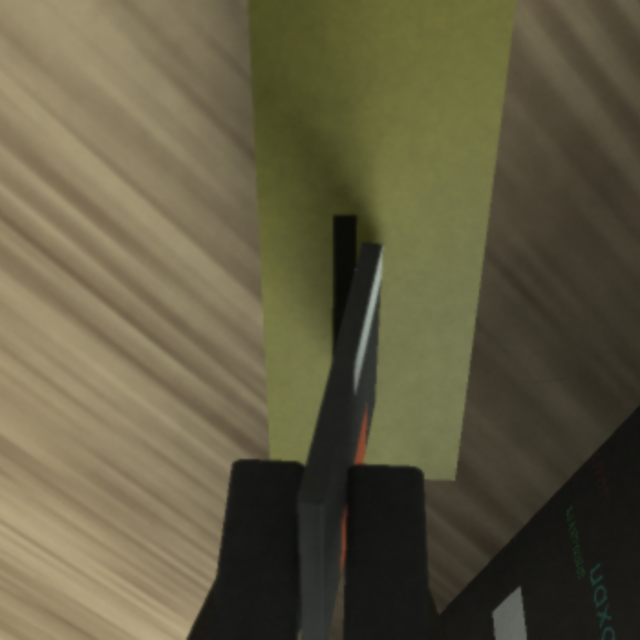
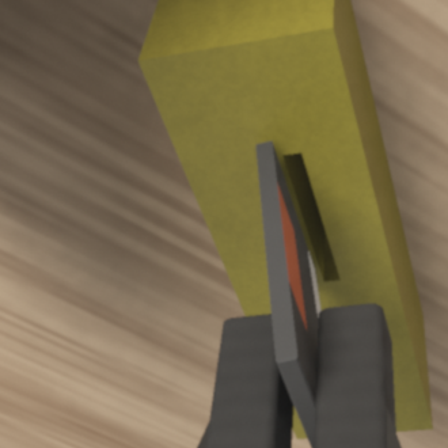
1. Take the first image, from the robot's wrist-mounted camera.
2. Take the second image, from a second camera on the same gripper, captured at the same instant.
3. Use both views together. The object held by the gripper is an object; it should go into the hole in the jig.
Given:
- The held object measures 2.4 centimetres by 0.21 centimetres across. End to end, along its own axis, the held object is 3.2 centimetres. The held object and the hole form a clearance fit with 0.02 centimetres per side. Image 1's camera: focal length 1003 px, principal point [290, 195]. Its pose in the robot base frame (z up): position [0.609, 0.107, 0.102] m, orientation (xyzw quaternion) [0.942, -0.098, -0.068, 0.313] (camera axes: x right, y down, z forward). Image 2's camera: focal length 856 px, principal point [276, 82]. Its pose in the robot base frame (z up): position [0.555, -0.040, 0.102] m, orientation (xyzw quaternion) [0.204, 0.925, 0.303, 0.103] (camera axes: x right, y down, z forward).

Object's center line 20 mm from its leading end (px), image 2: [302, 334]
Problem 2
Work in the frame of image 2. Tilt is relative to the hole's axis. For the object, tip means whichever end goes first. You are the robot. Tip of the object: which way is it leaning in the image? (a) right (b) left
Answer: b
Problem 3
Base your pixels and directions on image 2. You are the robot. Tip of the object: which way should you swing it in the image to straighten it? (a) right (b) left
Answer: a
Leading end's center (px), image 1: [369, 326]
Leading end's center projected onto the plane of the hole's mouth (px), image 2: [286, 208]
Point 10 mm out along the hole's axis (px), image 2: [310, 280]
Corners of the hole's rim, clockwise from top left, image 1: [333, 214], [357, 215], [352, 381], [331, 380]
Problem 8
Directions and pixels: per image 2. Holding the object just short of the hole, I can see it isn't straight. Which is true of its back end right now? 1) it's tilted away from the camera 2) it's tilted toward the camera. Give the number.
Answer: 2
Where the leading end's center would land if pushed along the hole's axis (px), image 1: [369, 324]
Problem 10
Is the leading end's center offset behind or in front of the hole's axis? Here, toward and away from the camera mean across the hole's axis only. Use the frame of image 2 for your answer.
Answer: In front
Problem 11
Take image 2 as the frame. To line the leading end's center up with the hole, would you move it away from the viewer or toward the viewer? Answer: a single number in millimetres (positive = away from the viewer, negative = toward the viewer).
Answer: 2.1
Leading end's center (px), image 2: [286, 209]
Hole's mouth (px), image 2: [313, 221]
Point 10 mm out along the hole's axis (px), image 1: [341, 372]
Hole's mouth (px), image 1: [343, 303]
